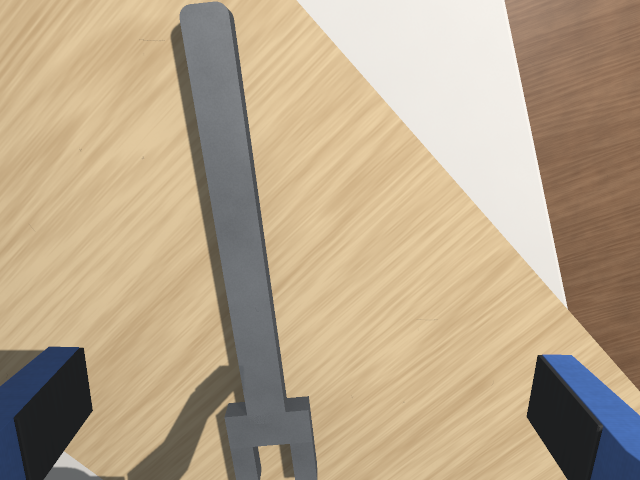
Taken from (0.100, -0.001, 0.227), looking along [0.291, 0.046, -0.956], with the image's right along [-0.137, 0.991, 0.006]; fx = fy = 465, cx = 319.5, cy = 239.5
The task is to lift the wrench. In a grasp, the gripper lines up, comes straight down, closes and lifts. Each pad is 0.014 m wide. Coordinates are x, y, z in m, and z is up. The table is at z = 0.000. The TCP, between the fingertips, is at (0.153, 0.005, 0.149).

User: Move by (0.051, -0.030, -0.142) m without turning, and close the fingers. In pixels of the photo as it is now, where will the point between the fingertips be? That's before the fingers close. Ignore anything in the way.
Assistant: (243, 298)

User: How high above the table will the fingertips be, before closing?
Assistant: 0.007 m

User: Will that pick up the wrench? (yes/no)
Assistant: yes

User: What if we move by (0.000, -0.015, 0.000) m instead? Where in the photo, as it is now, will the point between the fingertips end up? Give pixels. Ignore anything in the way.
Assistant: (234, 374)
